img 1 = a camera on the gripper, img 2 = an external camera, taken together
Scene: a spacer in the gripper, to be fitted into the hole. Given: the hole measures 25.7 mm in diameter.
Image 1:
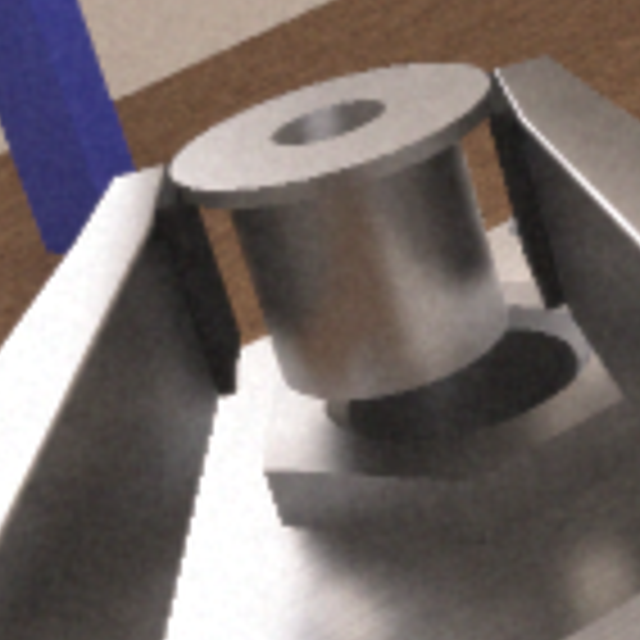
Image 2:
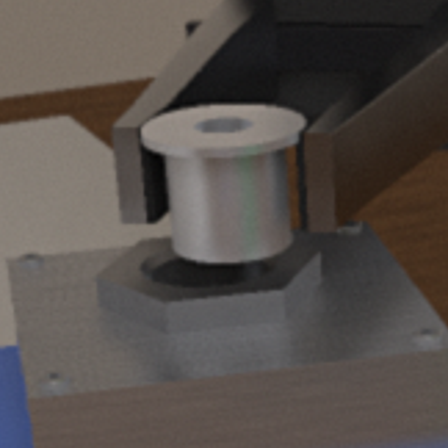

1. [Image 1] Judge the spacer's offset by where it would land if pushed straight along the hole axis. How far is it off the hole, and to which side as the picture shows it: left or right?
5.6 mm to the left
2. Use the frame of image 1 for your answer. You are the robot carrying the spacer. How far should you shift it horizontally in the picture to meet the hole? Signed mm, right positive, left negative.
+5.6 mm
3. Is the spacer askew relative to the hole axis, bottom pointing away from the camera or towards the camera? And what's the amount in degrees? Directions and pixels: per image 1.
0°
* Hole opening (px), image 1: (456, 368)
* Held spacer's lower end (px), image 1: (393, 341)
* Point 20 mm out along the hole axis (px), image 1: (407, 199)
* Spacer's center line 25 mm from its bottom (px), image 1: (329, 126)
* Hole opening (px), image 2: (209, 263)
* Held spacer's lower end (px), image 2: (232, 243)
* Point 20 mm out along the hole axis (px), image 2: (202, 172)
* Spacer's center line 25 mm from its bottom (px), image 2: (223, 127)
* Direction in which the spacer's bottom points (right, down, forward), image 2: [0.03, 0.90, 0.44]
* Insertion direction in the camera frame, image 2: [0.03, 0.90, 0.44]
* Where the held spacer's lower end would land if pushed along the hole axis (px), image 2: (233, 265)
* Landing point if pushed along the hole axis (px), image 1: (405, 381)
